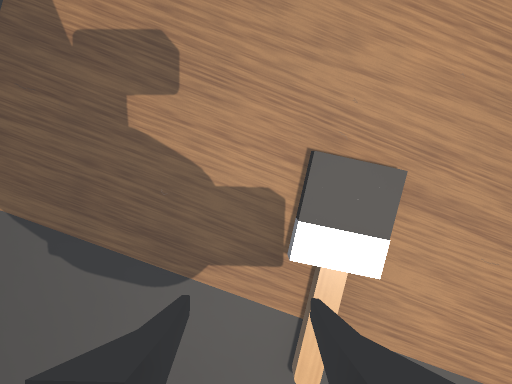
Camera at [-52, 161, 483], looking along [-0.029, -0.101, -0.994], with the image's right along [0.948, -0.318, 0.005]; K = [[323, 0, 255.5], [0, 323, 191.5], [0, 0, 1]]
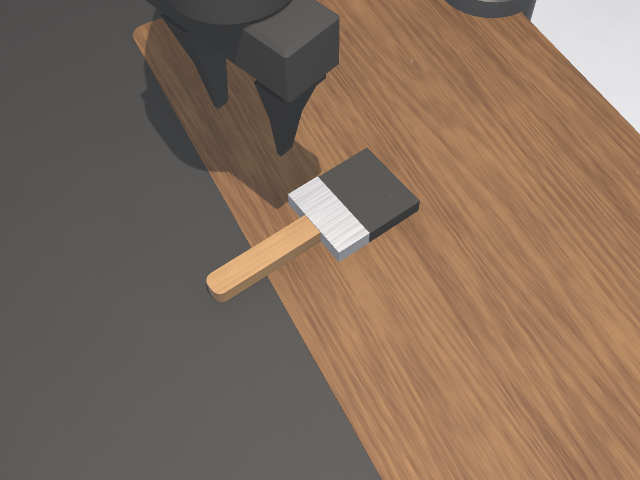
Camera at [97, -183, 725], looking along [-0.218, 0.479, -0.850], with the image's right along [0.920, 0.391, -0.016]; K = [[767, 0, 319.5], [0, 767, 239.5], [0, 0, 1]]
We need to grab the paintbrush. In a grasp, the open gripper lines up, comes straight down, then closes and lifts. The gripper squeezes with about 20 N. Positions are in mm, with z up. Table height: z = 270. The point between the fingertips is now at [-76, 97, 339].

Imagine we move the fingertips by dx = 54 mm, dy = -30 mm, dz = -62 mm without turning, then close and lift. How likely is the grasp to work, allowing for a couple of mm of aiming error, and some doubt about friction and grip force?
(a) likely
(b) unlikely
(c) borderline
a

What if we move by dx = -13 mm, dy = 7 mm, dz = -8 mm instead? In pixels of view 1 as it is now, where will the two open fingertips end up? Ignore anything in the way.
[162, 293] and [278, 296]

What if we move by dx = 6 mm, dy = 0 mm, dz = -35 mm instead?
[212, 273] and [310, 276]

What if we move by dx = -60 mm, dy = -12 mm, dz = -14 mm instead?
[92, 349] and [201, 352]

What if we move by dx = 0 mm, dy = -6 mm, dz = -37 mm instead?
[205, 284] and [302, 287]

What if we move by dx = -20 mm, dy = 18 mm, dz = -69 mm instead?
[173, 243] and [256, 245]

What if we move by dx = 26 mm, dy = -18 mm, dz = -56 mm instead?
[254, 278] and [342, 280]

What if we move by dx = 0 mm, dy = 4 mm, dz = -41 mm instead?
[201, 266] and [296, 268]
